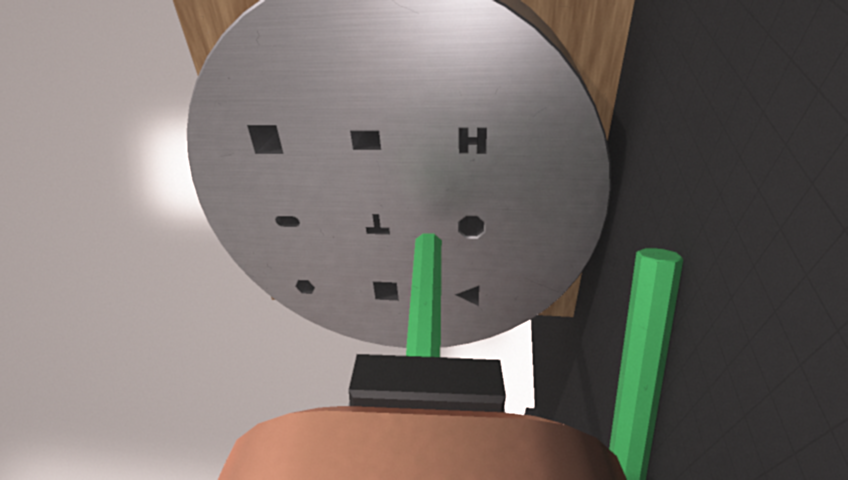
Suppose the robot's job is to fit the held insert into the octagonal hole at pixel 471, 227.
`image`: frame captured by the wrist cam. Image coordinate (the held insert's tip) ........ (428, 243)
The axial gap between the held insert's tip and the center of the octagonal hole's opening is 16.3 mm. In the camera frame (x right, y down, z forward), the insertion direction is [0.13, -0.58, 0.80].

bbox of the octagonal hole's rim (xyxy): [459, 216, 484, 237]
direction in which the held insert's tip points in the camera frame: [0.04, -0.62, 0.78]
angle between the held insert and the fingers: 9°
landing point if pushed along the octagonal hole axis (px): (433, 218)

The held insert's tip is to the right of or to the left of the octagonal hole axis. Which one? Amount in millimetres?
15.0 mm left

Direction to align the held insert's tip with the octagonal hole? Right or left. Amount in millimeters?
15.0 mm right

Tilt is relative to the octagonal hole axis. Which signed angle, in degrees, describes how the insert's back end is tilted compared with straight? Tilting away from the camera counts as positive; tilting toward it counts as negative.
+2°

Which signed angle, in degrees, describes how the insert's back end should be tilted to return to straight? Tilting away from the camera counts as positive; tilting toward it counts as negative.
-2°

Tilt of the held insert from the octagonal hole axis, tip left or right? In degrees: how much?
6° left

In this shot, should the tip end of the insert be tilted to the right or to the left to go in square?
It should be tilted to the right.

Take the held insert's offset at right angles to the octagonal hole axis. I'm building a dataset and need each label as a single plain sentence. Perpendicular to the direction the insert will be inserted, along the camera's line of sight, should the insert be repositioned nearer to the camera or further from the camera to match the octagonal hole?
It should be repositioned further from the camera.
